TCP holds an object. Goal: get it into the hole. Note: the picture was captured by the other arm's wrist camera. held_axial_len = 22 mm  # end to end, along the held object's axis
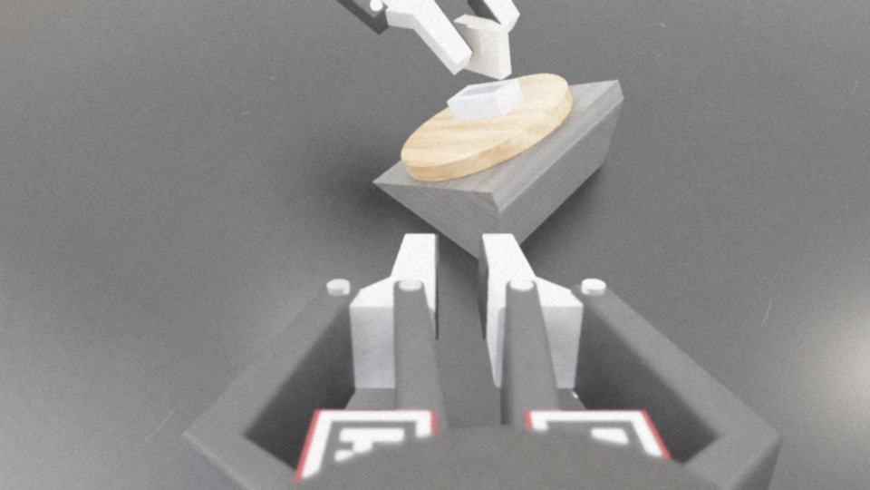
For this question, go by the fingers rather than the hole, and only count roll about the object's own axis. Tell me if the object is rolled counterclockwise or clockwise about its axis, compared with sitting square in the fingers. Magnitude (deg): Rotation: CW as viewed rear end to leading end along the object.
counterclockwise, 19 degrees
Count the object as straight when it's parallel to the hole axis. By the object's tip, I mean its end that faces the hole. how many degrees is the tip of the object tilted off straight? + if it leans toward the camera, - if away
-14°
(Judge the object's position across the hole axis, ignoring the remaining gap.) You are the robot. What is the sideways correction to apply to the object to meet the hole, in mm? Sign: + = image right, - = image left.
-5.7 mm
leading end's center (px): (486, 70)
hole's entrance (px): (480, 90)
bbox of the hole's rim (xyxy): [457, 83, 505, 96]
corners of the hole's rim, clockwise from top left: (457, 96), (468, 89), (505, 83), (494, 92)
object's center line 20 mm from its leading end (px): (481, 26)
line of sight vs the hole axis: 75 degrees
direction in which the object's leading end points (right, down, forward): [0.18, 0.72, 0.67]
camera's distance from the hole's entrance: 25.5 cm
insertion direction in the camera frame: [0.42, 0.78, 0.45]
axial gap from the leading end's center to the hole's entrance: 6.0 mm
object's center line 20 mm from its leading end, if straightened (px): (468, 27)
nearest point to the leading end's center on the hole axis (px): (475, 78)
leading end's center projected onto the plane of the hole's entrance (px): (491, 83)
